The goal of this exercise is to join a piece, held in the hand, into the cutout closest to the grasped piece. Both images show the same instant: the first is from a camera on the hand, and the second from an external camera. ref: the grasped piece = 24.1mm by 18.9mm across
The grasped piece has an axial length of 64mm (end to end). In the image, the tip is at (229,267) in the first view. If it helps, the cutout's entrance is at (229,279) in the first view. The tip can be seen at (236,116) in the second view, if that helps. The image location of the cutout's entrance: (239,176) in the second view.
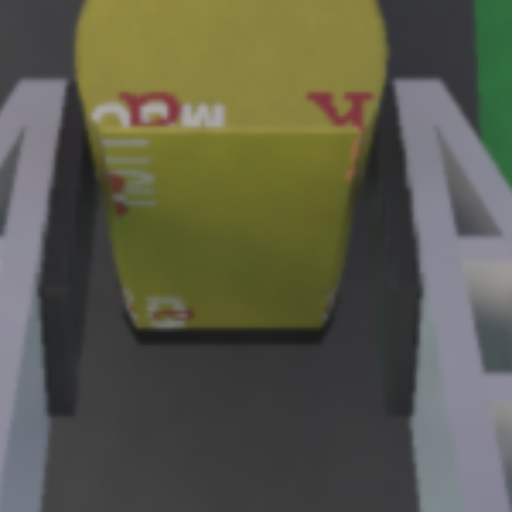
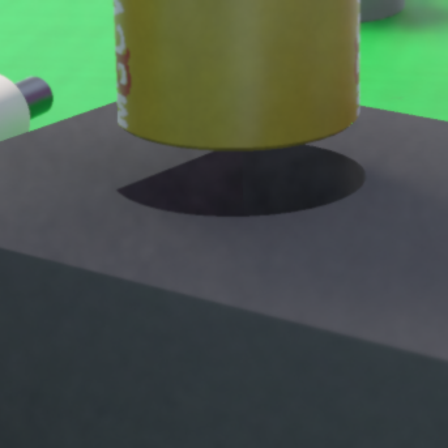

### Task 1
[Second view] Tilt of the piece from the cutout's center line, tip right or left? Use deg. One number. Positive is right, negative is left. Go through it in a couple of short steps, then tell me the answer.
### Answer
Tip at (236,116)
10 mm back along its center line: (235,15)
If it were straight, that would be at (234,15)
The difference has a component of 0.4 px right
At about 10.41 px/mm, that's 0.4 / 10.41 = 0.0 mm
Its rear end leans asin(0.0 / 10) = 0° that way
Final answer: 0
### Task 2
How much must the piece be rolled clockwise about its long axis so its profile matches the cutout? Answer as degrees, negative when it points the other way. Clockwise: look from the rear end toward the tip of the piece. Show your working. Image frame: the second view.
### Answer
Across its tip, its midline runs from (165,101) to (311,131)
Matched to the cutout, that would run from (165,101) to (311,131)
So it's rolled about 0°
Final answer: 0
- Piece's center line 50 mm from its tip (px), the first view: (230,110)
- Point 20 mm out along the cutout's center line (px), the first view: (229,230)
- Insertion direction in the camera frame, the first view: [0.00, 0.32, 0.95]
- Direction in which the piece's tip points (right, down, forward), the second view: [0.00, 0.92, 0.38]
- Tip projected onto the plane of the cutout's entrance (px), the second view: (238,176)
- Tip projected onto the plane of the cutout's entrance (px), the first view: (229,281)
